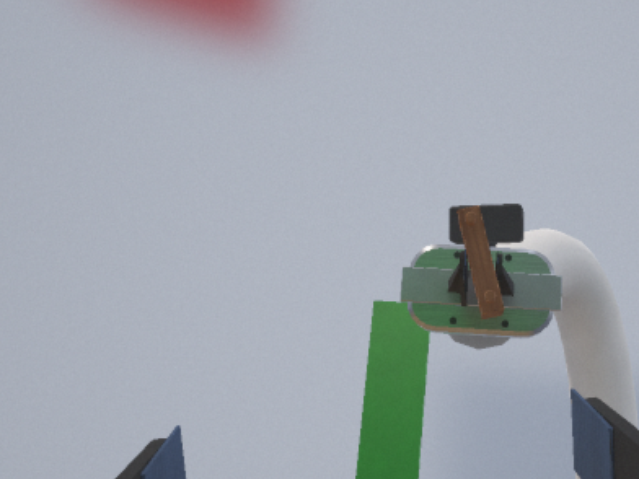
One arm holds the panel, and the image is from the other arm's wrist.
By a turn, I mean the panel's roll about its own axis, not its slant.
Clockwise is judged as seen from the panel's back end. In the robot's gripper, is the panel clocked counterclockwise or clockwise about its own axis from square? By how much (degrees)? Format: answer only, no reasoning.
clockwise, 16.5°
